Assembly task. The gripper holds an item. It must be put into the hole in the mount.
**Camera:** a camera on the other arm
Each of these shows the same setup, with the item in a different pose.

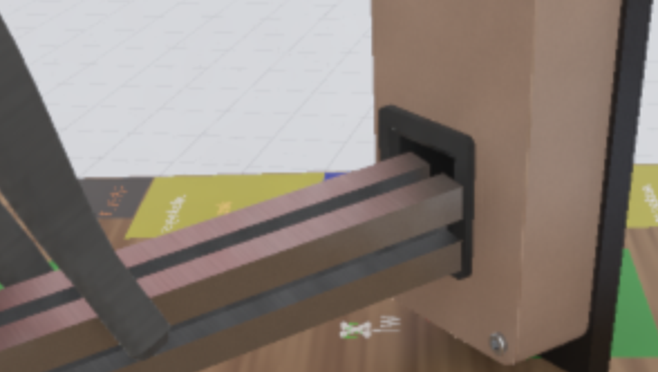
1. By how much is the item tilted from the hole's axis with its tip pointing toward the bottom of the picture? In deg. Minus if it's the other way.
-1.6
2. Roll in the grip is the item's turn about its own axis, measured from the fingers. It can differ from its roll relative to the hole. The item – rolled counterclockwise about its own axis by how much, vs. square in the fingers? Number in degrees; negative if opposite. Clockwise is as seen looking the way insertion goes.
-29.6
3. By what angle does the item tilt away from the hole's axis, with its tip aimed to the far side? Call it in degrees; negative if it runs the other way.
-5.3
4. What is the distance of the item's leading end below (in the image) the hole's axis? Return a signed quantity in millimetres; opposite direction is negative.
5
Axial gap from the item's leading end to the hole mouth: 4 mm

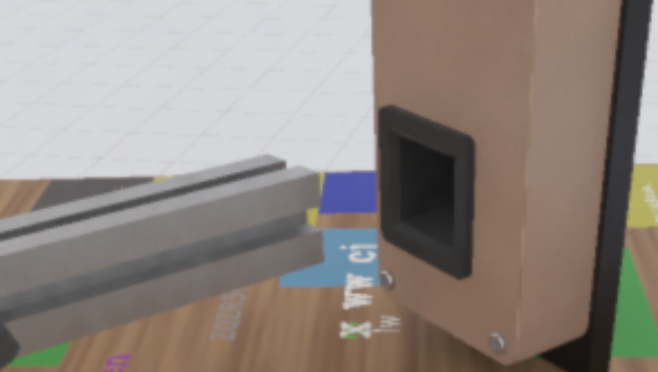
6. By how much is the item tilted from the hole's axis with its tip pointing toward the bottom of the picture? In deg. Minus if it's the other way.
1.0
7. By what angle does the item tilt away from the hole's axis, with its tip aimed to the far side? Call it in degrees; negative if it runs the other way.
3.5
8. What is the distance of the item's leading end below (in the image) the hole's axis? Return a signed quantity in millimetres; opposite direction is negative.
-5
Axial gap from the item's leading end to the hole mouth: 27 mm

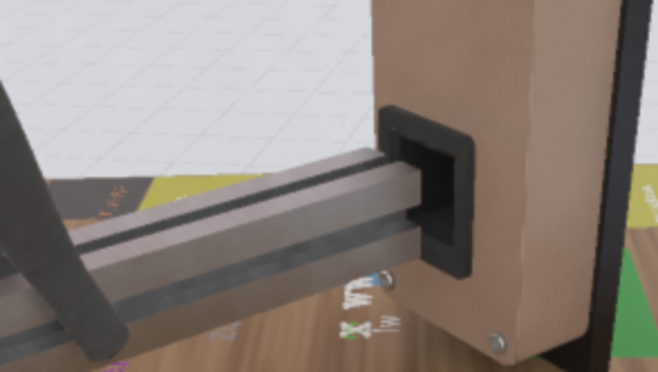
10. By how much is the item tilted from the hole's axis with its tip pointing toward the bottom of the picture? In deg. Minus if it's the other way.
0.0
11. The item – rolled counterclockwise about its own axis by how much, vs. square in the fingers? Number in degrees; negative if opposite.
0.0
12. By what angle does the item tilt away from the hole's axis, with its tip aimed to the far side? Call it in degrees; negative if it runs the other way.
0.0
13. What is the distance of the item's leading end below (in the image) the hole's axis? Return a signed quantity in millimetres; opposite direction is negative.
0
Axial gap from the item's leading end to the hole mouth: 8 mm

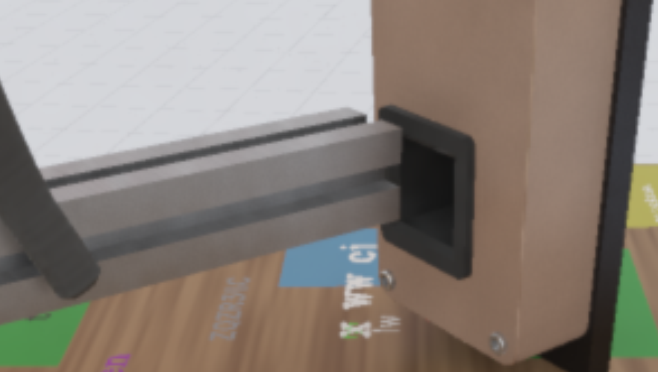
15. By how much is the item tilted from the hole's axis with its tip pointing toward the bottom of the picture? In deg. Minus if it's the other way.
2.5
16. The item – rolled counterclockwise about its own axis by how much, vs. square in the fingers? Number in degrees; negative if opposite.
0.0
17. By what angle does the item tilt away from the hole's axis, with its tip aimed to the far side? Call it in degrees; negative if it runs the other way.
2.4
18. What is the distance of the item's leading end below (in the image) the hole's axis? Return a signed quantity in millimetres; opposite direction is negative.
-9
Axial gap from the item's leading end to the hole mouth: 9 mm

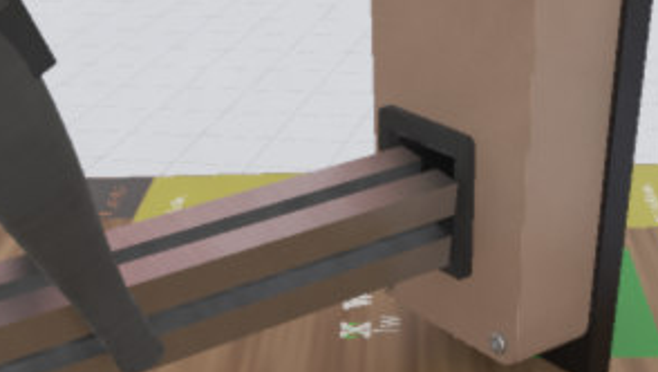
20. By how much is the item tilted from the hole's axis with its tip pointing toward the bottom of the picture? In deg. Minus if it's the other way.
0.0
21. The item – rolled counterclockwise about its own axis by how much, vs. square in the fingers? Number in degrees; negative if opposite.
0.0
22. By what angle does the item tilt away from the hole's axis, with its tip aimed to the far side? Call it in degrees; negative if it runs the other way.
0.0
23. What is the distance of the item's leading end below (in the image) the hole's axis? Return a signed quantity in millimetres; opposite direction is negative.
3
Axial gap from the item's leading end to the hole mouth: 3 mm

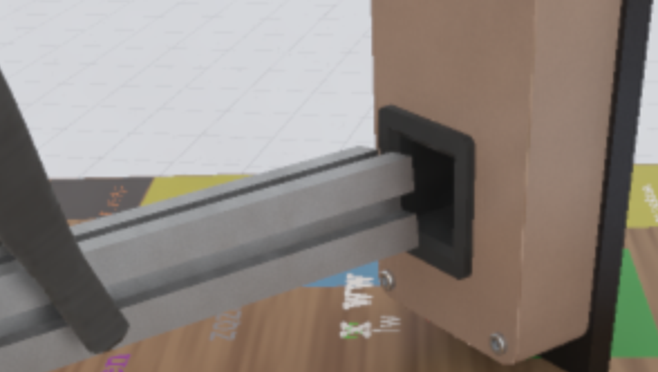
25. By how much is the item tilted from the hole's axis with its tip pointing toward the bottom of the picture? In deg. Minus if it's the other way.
0.1
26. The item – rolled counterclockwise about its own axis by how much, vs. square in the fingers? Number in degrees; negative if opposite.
7.6
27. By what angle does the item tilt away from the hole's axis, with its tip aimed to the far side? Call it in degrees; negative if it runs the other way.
0.2
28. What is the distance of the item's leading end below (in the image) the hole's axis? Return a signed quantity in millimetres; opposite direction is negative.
-2
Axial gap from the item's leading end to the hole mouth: 6 mm

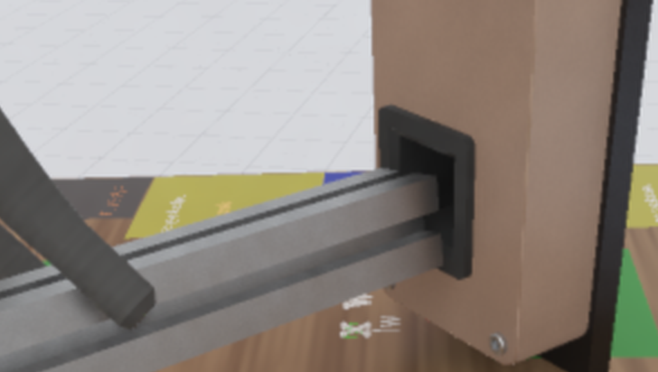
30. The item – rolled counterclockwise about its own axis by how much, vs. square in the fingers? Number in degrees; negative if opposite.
-30.1
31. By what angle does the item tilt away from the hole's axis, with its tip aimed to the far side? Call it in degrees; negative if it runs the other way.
4.7
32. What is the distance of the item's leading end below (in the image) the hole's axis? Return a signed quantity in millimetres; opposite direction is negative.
4
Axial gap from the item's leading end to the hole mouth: 3 mm

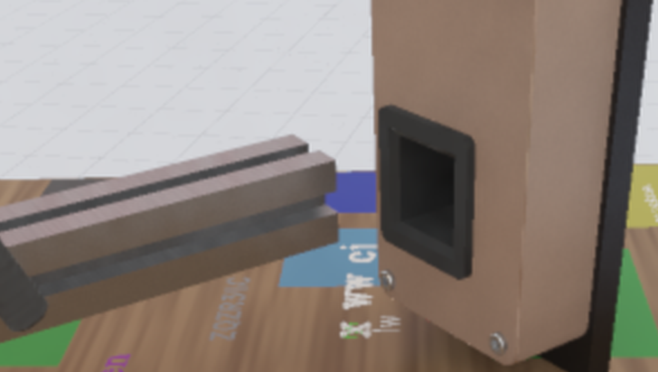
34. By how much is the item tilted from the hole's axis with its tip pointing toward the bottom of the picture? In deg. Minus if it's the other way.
1.0
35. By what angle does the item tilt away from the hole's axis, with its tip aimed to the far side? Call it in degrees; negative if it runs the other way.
-2.8
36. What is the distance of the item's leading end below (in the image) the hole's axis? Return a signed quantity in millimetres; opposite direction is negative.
-8
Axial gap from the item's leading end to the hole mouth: 13 mm
